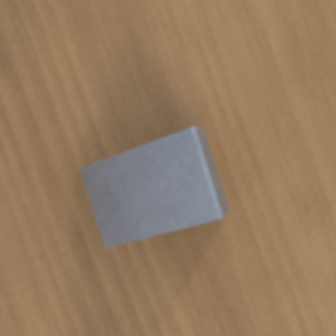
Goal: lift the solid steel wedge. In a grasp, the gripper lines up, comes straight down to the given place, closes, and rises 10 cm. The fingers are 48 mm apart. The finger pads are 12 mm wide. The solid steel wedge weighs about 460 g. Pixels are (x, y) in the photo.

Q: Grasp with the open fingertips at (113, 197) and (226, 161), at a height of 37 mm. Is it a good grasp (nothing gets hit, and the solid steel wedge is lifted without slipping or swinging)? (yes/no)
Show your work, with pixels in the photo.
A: Way in: clear.
The fingers overlap it by 13 mm from their tips.
Width at the pads: 16 mm
Once gripped, the pads press on it about 25° from head-on.
Weight: about 460 g
Center of mass: (169, 184), 15 mm horizontally from the middle of where it's gripped
That's more twist than the pads can resist.
Answer: no
